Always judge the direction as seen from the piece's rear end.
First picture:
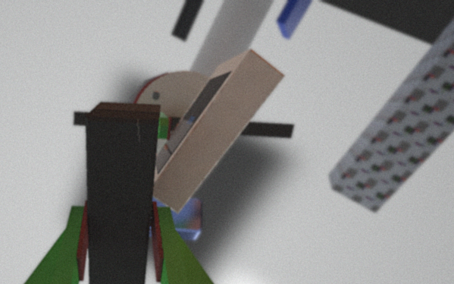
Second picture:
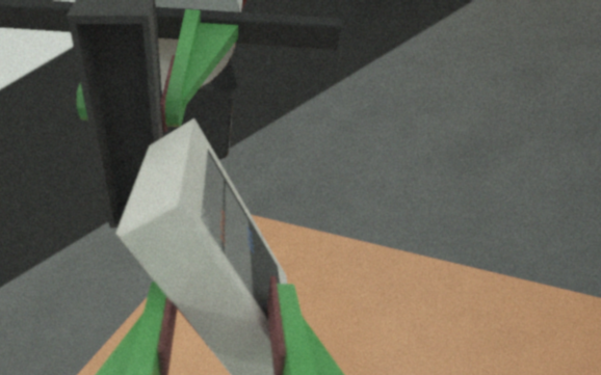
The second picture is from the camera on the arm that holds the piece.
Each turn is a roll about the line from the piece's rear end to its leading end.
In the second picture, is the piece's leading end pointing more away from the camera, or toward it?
away
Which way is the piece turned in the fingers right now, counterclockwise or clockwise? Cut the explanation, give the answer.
counterclockwise
